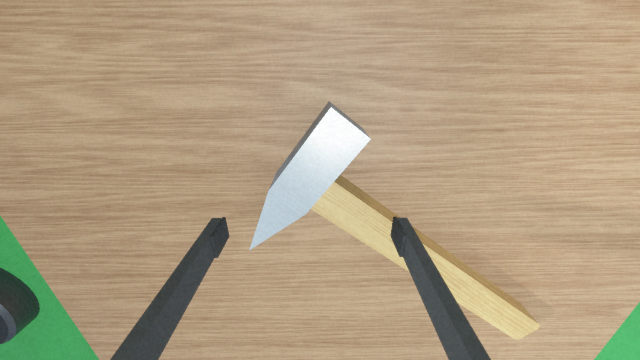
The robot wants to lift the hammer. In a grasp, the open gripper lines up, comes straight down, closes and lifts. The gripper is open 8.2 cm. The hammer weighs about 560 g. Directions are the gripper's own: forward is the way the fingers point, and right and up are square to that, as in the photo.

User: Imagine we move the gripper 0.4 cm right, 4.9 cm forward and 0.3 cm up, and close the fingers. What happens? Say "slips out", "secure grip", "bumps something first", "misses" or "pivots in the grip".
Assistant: secure grip

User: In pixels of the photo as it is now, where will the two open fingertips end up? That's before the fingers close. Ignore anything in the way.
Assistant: (257, 179) and (377, 178)

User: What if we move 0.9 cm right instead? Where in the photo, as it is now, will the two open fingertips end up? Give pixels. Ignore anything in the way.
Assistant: (245, 226) and (409, 226)

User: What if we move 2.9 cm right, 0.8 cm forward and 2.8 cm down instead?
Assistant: (291, 258) and (432, 257)

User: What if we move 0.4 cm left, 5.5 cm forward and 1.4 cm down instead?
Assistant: (250, 198) and (362, 197)

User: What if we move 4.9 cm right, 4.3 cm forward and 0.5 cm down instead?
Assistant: (324, 194) and (445, 193)

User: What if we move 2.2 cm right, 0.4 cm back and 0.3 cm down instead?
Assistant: (271, 237) and (438, 236)

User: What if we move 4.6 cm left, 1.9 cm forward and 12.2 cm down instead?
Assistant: (203, 339) and (307, 339)

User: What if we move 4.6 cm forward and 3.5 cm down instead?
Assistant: (257, 228) and (368, 228)

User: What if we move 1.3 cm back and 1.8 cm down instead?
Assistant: (224, 273) and (394, 273)
